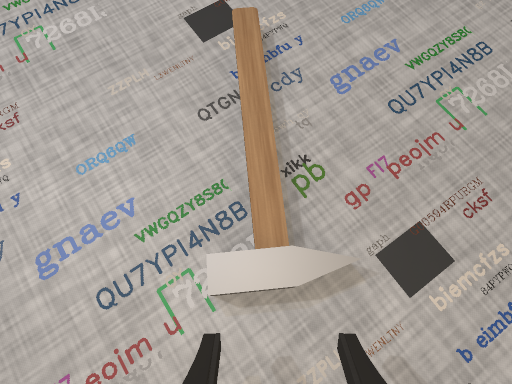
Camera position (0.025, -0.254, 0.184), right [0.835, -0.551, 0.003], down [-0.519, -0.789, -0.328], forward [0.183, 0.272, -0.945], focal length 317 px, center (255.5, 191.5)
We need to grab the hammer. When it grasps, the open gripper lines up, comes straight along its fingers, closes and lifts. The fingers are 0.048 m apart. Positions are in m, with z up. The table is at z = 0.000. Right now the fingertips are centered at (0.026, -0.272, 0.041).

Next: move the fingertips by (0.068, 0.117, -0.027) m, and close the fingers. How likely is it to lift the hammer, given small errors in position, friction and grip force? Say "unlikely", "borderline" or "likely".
borderline
